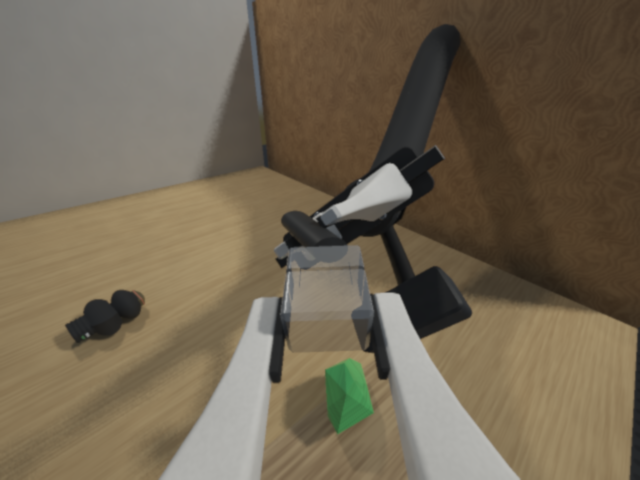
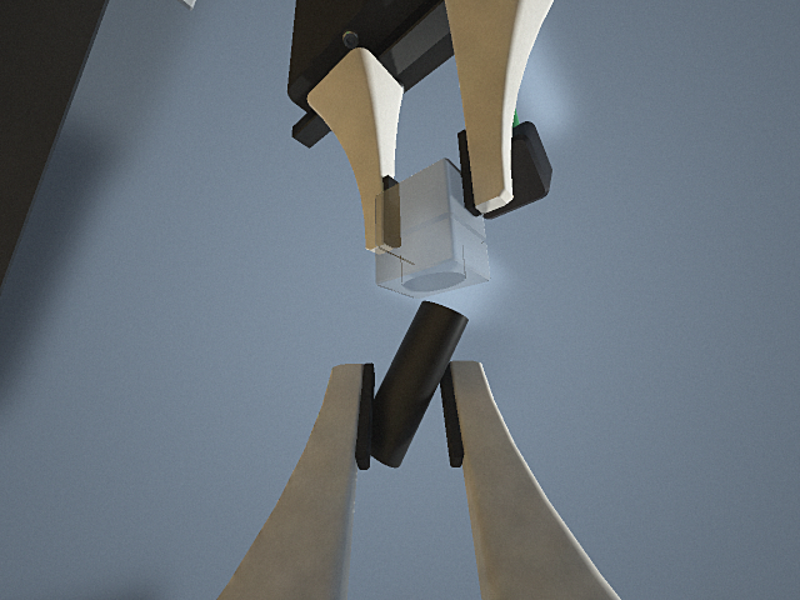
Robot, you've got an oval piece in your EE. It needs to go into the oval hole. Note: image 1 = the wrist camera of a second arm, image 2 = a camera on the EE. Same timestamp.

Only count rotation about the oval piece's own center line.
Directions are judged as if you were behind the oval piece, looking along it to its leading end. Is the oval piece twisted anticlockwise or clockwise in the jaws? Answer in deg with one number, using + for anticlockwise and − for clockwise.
-27.2

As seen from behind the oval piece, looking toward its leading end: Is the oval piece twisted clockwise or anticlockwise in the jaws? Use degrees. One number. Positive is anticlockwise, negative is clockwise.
-27.2

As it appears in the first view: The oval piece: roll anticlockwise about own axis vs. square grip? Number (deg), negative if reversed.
27.2
